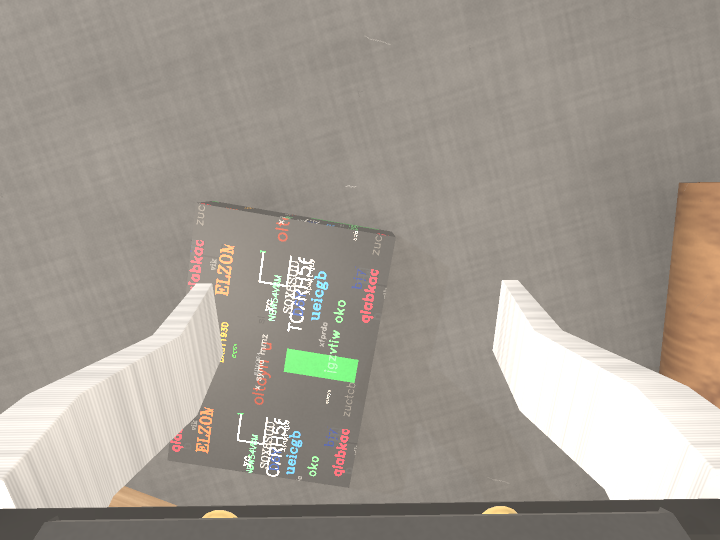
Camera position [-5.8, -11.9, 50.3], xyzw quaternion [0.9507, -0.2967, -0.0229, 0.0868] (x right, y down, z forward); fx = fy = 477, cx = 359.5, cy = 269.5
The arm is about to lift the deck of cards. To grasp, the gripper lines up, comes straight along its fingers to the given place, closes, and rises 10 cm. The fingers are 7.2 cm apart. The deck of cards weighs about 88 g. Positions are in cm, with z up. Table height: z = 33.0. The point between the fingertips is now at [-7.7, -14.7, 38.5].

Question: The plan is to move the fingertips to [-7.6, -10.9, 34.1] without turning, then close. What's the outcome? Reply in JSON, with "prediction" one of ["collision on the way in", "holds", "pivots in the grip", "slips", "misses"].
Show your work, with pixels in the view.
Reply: Open fingertips: [187, 191] and [401, 189]
Their height above the table: 1.1 cm
Way in: clear.
The fingers overlap it by 1.1 cm from their tips.
They meet a corner or a slope.
That's too steep for friction to hold.
Answer: {"prediction": "slips"}

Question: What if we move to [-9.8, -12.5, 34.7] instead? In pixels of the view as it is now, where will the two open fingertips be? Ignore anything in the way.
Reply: [157, 269] and [375, 267]

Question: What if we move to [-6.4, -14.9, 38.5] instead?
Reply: [264, 299] and [545, 295]
